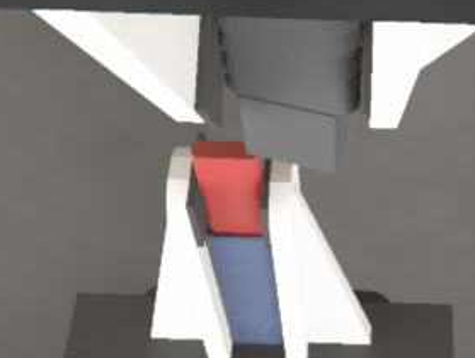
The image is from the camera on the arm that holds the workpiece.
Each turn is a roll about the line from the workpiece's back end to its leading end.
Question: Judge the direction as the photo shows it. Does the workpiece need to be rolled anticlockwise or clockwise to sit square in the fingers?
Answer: anticlockwise
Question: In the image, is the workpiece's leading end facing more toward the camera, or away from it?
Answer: away
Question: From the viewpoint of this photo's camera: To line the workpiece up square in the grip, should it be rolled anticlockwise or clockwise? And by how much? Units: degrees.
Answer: anticlockwise, 13 deg
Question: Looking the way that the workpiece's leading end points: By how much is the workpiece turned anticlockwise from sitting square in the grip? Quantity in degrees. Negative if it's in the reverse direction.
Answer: -13
